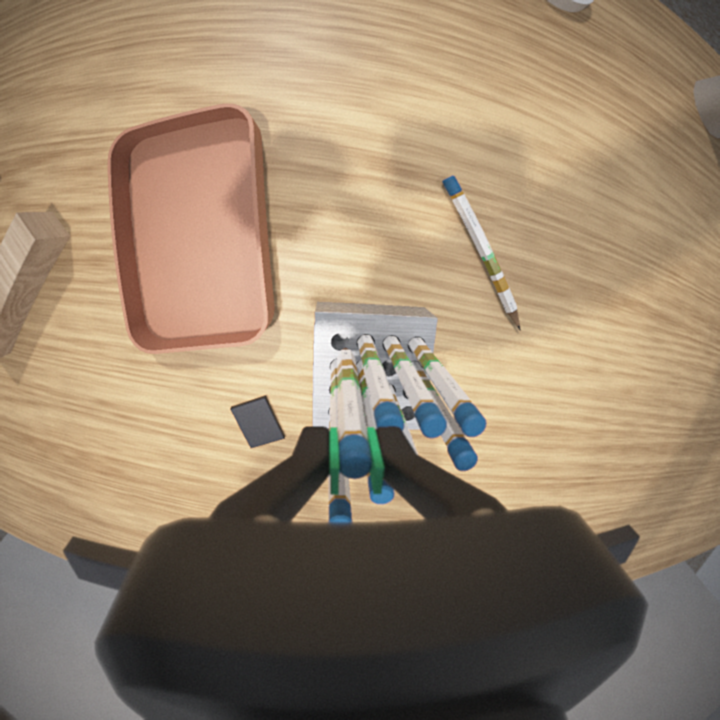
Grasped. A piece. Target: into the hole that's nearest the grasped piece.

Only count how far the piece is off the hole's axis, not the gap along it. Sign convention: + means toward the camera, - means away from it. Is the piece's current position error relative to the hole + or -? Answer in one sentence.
The error is -.

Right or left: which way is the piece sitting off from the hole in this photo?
right
